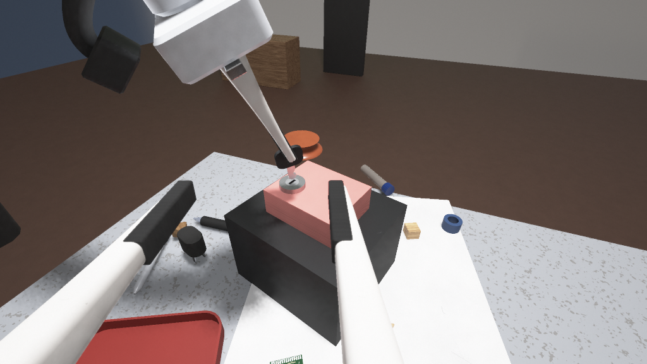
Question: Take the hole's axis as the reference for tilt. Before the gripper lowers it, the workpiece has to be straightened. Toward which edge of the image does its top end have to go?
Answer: Right

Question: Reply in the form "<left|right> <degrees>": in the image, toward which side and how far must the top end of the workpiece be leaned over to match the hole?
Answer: right 4

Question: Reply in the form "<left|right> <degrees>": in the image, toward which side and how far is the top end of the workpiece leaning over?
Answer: left 4

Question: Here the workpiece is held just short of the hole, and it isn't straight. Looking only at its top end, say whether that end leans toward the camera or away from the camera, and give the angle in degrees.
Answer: Toward the camera, 22°

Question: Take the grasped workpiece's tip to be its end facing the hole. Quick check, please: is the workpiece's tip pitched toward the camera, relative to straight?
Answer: No

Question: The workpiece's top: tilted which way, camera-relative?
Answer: Toward the camera.

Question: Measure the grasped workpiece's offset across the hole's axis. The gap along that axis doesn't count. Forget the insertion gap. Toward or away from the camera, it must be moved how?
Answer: Away from the camera
